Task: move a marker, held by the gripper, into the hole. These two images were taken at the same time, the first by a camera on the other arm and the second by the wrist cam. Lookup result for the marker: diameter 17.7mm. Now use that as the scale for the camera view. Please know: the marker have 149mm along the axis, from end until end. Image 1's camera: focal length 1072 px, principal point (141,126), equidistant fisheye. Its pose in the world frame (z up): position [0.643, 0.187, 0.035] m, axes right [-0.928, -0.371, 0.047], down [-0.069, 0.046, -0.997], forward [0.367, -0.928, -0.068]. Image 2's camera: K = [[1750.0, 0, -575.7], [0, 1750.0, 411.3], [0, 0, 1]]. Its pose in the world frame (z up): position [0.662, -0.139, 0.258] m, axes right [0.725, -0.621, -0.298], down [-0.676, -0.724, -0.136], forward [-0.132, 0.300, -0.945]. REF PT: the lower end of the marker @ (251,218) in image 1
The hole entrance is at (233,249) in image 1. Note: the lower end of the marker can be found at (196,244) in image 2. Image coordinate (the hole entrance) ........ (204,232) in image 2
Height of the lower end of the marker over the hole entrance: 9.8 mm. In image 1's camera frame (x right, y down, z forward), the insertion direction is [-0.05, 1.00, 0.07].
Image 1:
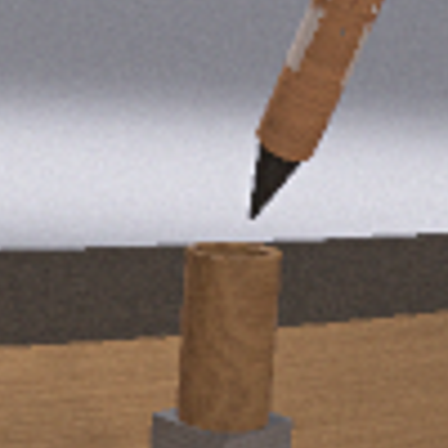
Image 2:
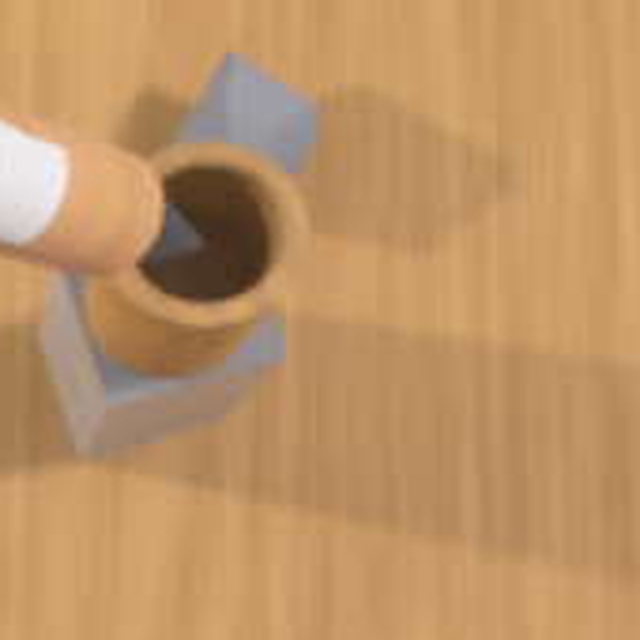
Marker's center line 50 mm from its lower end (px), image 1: (313,77)
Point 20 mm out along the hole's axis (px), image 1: (237,182)
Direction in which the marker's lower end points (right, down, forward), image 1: [-0.29, 0.81, 0.52]
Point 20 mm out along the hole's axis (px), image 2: (222,199)
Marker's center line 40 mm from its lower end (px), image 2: (52,198)
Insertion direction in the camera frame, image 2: [0.30, 0.14, 0.94]
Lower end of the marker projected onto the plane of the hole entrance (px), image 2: (188,259)
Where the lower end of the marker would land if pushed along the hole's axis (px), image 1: (249,250)
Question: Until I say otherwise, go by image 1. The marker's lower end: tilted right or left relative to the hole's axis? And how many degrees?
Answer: Left, 17°
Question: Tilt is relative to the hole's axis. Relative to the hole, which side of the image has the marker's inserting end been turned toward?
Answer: Left
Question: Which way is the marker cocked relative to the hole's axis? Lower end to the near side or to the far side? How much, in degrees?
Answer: Far side, 27°
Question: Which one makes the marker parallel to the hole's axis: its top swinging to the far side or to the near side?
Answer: Far side
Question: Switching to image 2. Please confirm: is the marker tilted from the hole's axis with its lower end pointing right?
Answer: Yes
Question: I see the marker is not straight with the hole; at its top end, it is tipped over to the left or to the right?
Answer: It is tipped to the left.
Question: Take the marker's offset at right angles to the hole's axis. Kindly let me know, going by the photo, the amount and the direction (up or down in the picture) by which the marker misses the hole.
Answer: Down, 3.9 mm
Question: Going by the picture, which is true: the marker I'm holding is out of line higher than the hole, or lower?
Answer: lower
